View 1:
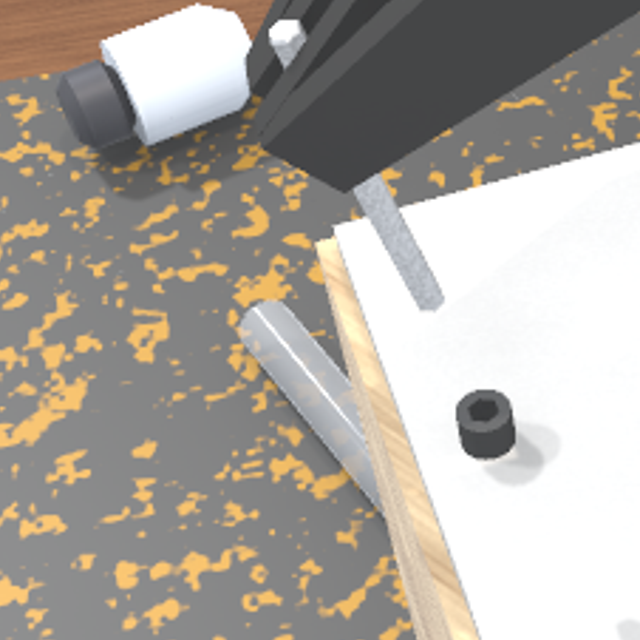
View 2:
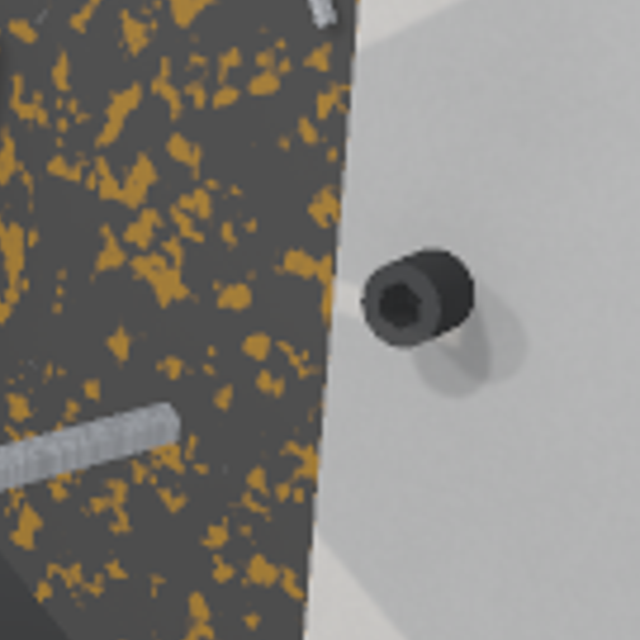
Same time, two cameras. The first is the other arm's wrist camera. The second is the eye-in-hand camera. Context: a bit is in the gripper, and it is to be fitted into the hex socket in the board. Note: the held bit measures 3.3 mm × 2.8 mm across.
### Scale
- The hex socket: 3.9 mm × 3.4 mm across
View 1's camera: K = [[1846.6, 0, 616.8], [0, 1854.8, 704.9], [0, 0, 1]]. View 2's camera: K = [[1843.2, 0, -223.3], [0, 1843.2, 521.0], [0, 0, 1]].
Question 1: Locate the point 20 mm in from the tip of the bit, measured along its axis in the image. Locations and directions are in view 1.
[358, 167]
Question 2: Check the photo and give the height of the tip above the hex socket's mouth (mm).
22.5
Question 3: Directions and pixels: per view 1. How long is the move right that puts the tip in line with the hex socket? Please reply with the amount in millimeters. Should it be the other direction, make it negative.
3.5
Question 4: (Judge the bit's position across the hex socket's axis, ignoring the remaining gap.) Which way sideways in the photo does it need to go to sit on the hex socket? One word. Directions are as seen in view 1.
right
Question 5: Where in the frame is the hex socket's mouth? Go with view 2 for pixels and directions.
[399, 305]
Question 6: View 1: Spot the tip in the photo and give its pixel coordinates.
[431, 302]
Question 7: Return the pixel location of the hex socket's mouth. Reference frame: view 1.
[483, 410]
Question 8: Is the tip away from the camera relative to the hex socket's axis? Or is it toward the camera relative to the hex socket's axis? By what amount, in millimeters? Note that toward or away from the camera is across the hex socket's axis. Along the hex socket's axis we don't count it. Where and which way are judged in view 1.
4.5 mm toward
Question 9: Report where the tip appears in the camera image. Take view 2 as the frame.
[168, 422]
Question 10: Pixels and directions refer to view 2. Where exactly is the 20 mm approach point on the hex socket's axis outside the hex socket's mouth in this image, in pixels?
[240, 374]
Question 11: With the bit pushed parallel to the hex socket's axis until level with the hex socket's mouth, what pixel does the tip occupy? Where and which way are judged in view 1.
[459, 444]
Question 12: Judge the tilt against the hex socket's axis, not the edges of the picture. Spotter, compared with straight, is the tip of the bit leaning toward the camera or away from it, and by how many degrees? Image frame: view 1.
Away from the camera, 2°
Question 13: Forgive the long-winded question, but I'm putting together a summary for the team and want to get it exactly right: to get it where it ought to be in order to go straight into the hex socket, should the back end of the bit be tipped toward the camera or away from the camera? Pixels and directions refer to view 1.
Away
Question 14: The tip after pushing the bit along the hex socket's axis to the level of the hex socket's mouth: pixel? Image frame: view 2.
[348, 343]
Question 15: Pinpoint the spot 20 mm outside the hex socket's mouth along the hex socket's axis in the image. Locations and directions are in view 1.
[461, 284]
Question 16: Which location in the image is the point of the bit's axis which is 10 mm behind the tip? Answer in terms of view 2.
[53, 453]
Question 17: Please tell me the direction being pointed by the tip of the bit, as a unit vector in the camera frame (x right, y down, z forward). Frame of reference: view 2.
[0.88, -0.24, 0.41]
